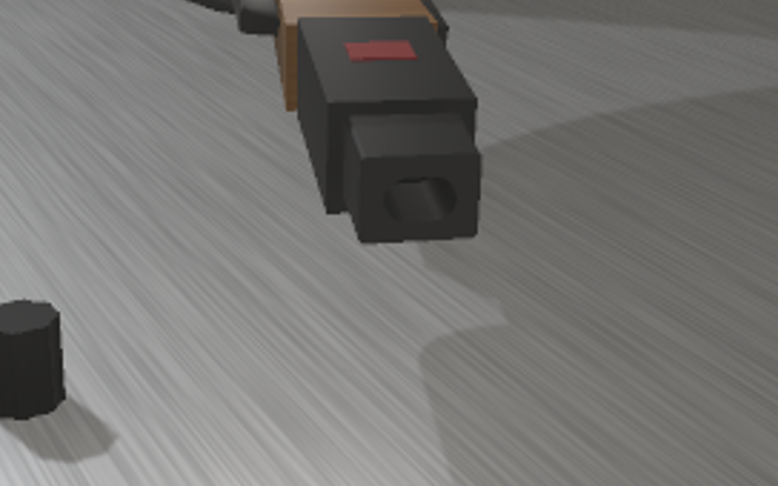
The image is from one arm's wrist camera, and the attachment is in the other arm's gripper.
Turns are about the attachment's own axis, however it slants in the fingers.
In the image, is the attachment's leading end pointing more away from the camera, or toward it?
Toward

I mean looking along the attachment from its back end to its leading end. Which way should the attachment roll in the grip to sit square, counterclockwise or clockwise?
Counterclockwise
